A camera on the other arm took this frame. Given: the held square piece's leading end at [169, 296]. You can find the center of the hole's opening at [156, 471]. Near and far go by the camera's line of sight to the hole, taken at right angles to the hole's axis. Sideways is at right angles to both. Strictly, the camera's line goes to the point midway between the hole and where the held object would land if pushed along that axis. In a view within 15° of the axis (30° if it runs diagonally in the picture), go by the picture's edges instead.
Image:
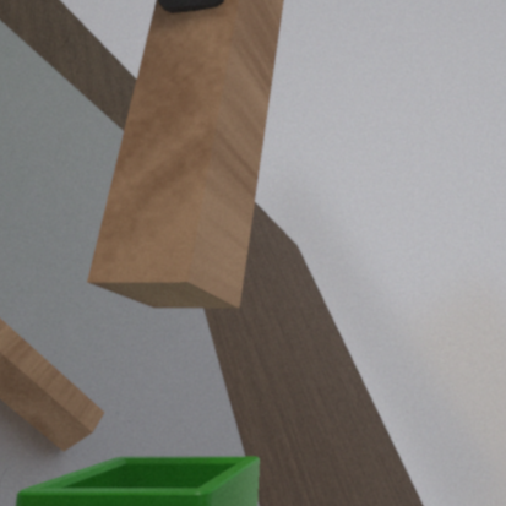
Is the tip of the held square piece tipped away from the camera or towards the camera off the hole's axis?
Towards

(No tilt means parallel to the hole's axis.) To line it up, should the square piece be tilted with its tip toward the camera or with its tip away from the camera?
Tilt it 6° with its tip away from the camera.

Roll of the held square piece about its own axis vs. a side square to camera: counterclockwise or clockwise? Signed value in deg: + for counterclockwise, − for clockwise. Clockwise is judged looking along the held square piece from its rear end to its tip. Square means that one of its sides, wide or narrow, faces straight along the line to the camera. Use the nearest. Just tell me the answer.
-34

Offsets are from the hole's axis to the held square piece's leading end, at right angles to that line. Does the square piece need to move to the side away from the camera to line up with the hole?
No

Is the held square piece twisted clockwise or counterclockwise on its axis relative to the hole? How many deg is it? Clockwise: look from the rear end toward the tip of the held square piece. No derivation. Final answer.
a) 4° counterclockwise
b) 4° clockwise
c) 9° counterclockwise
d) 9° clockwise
d

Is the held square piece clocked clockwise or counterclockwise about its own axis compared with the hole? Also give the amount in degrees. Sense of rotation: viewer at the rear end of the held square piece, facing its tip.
9° clockwise

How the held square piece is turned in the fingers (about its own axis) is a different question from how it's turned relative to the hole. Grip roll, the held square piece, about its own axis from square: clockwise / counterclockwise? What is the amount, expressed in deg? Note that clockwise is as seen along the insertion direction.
9° clockwise
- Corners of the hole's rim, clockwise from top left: [48, 487], [126, 459], [240, 459], [194, 487]
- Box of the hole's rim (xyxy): [48, 459, 240, 487]
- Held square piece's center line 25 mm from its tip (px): [187, 198]
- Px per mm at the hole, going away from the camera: 0.9
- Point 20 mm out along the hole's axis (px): [164, 373]
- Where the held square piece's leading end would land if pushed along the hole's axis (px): [154, 466]
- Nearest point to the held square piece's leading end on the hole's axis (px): [171, 293]
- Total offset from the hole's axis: 5.4 mm
